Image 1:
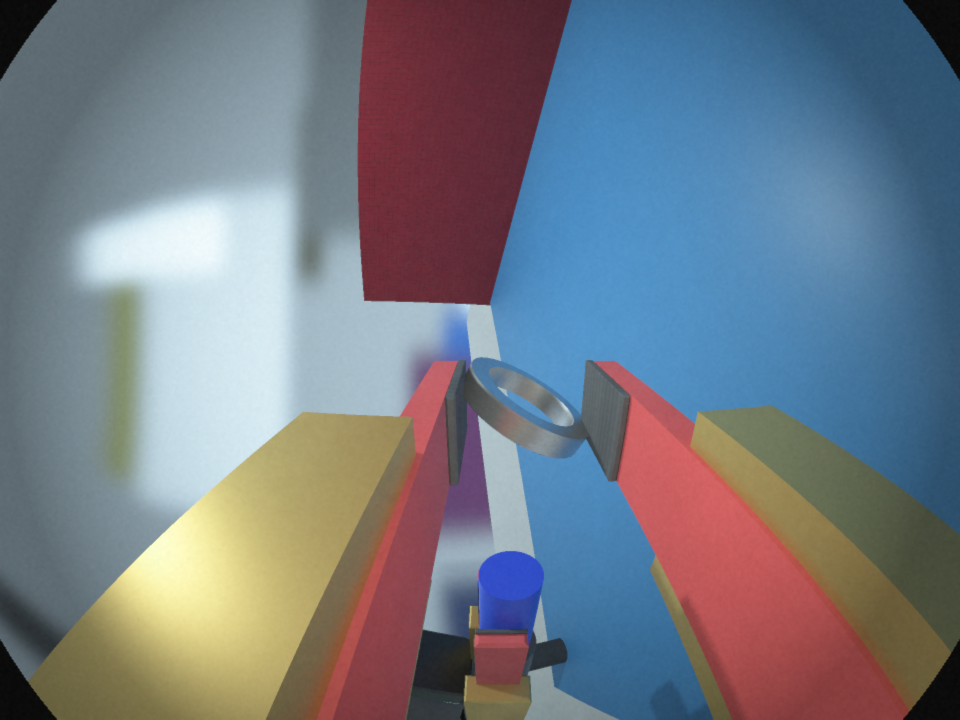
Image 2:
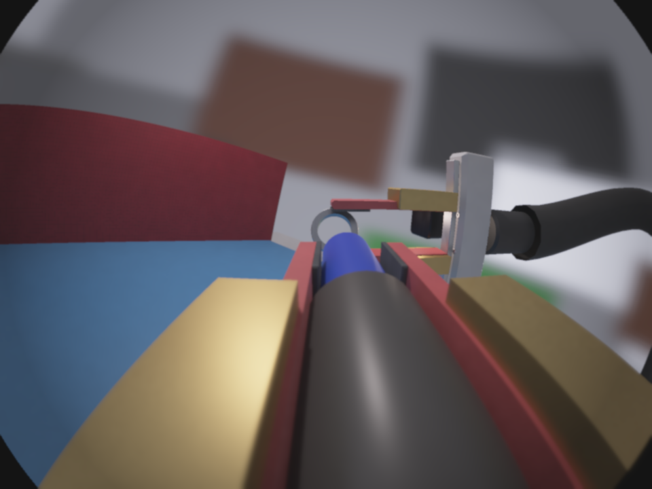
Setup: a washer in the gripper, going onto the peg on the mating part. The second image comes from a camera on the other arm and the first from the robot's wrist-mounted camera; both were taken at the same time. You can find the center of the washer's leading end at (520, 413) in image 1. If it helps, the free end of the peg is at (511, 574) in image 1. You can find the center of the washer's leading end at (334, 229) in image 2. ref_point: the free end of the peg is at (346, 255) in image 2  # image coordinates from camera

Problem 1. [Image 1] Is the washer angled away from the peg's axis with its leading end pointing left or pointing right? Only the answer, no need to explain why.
Left
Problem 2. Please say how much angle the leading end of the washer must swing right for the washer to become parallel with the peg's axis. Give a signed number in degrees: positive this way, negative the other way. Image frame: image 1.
29
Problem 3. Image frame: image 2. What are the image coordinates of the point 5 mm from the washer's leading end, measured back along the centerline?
(334, 231)
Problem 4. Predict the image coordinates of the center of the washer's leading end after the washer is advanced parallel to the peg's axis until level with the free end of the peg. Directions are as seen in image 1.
(511, 566)
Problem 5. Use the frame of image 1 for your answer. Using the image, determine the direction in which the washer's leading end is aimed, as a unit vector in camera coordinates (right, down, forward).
[-0.48, 0.83, 0.28]
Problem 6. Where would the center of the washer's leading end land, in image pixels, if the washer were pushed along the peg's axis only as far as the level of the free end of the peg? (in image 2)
(338, 255)
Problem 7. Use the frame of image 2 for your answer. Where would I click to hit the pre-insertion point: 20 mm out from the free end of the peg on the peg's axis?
(343, 245)
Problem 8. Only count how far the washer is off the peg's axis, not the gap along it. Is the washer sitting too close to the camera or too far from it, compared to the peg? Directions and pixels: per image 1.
Too far
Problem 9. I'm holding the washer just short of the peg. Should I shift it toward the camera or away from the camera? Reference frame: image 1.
I should shift it toward the camera.
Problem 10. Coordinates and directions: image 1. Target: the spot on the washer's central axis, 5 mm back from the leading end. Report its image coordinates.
(529, 400)
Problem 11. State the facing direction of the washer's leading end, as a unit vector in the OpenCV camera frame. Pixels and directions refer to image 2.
[0.00, -0.24, -0.97]
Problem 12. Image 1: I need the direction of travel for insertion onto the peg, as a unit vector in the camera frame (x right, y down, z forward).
[0.01, 0.95, 0.30]
